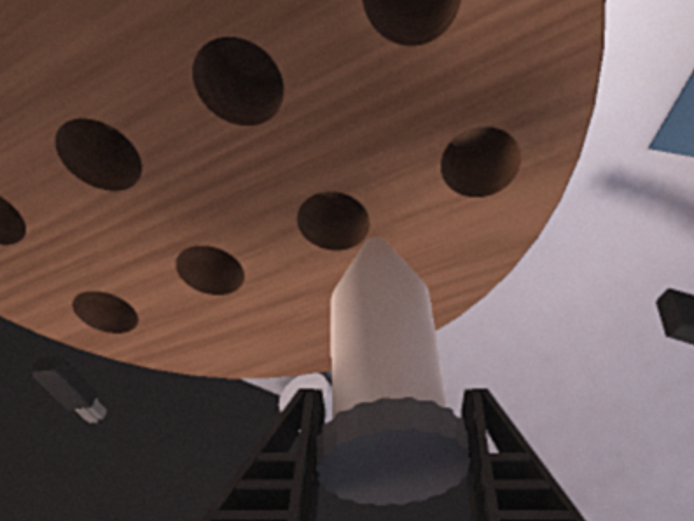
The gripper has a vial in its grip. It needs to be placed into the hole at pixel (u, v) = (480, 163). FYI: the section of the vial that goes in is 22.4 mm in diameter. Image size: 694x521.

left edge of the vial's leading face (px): (364, 246)
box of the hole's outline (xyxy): [440, 126, 520, 197]
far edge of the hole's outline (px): (480, 197)
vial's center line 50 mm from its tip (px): (389, 411)
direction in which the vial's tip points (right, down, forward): [-0.07, -0.76, 0.65]
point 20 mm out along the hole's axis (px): (488, 206)
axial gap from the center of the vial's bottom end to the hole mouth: 32.6 mm
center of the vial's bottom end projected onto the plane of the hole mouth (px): (378, 171)
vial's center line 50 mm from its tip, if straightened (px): (370, 413)

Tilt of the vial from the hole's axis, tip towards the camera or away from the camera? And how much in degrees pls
0°

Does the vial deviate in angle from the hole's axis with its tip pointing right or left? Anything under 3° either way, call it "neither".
left
